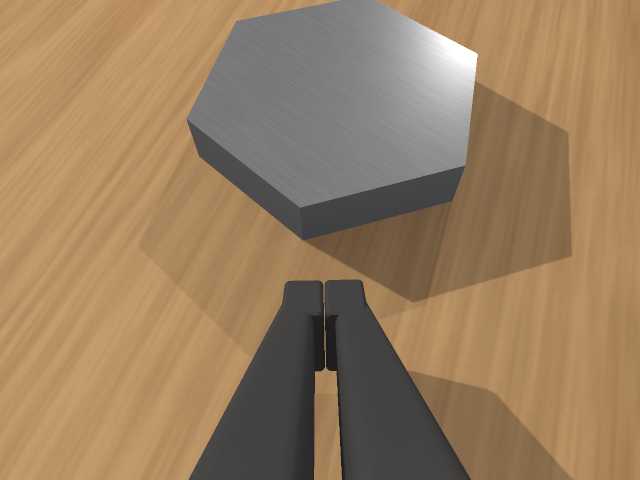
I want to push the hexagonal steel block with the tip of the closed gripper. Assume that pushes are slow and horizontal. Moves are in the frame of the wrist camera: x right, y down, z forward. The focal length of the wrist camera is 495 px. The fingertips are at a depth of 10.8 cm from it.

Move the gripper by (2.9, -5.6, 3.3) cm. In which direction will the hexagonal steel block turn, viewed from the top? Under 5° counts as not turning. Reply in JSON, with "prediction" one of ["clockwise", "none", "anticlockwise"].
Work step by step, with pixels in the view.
The push goes from (324, 307) to (426, 95).
In the view, it goes mostly up.
The center of mass is at (337, 105). Projected to the push's height, it's at (337, 96).
The push's line passes right of the center of mass.
Pushing up, right of the center of mass, turns it counterclockwise.
Answer: {"prediction": "anticlockwise"}
